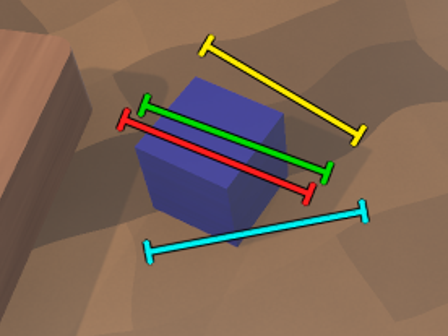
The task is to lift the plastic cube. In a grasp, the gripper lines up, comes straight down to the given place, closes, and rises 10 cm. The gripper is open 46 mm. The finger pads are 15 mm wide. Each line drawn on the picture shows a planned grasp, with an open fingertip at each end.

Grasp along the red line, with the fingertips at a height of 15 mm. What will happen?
It's held firmly, and lifts cleanly.
